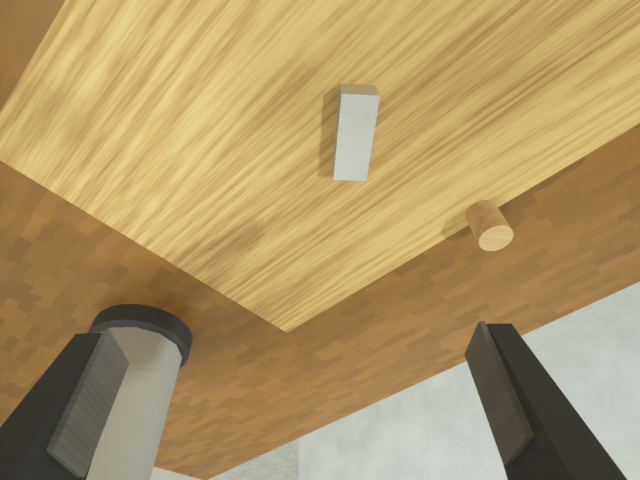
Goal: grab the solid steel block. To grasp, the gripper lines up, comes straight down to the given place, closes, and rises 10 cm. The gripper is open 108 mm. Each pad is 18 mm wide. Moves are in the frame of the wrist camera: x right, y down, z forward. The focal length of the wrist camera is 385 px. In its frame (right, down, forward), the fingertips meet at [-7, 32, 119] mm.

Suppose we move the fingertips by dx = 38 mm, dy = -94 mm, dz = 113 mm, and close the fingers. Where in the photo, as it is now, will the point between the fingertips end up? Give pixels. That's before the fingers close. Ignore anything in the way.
[372, 136]

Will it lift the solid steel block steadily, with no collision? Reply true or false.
true

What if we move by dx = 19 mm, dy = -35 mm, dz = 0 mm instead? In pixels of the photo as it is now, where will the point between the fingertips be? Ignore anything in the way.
[359, 229]

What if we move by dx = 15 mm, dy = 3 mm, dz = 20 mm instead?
[343, 334]

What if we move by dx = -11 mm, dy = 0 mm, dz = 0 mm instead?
[260, 342]

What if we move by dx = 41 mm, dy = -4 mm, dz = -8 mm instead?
[435, 335]
